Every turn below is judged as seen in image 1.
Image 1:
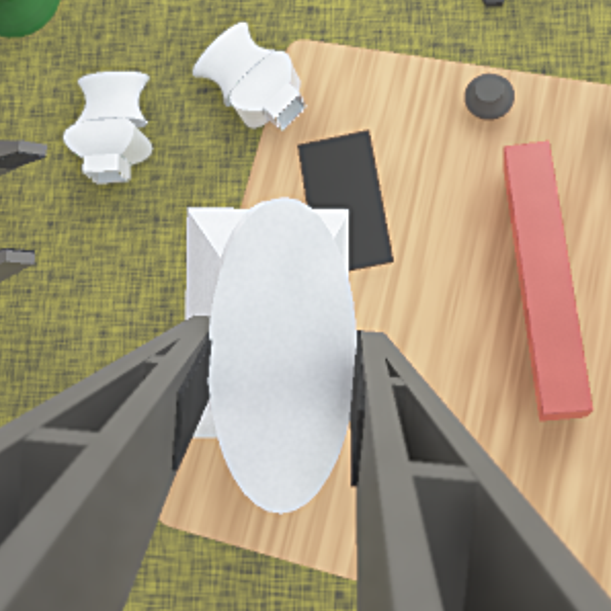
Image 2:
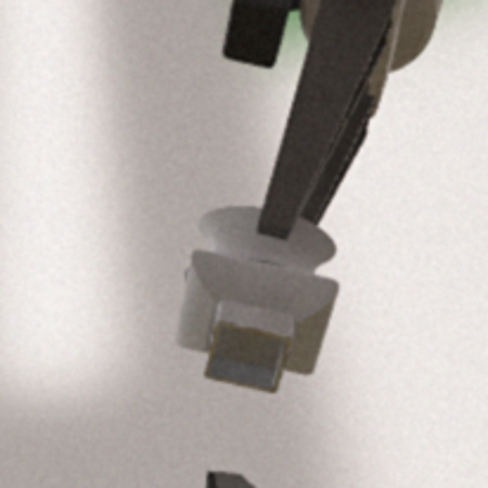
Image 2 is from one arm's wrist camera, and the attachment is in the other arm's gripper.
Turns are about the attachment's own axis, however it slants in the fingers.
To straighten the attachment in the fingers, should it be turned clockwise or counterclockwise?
clockwise
